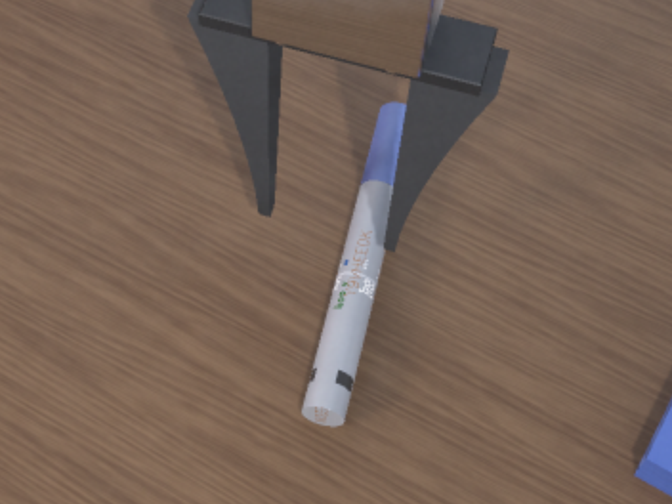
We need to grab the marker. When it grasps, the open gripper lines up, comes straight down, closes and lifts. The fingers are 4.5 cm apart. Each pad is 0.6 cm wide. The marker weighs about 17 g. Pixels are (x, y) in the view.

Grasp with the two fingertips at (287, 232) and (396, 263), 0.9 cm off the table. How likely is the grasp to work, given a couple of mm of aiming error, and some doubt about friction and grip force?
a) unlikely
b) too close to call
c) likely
b
